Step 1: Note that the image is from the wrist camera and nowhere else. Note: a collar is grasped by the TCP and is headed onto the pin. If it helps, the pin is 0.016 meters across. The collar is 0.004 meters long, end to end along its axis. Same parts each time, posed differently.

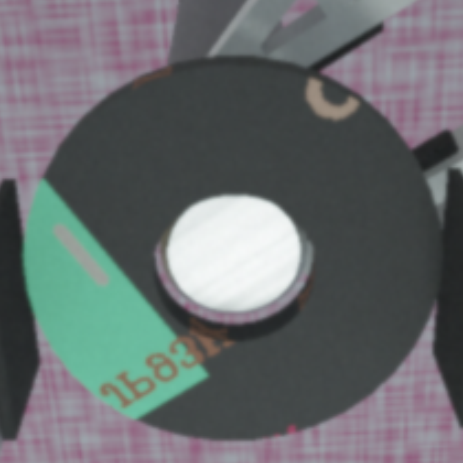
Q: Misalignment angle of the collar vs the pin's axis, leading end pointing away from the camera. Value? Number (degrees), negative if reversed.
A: 0

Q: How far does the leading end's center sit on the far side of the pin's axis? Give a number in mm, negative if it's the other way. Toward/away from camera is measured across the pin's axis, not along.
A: 0.0

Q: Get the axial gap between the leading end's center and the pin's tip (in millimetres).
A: 0.1 mm

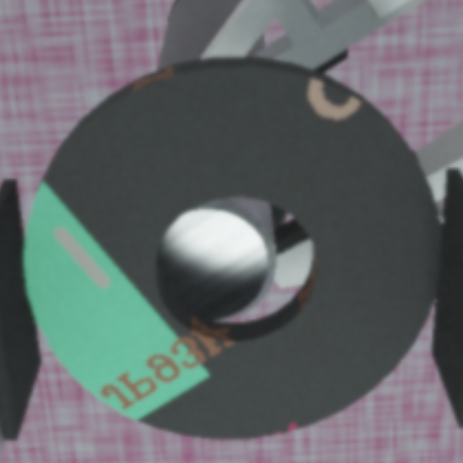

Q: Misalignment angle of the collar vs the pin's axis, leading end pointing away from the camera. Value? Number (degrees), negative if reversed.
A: -1

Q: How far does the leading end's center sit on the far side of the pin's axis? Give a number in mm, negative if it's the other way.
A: -4.3

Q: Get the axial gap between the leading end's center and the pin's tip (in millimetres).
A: 5.8 mm
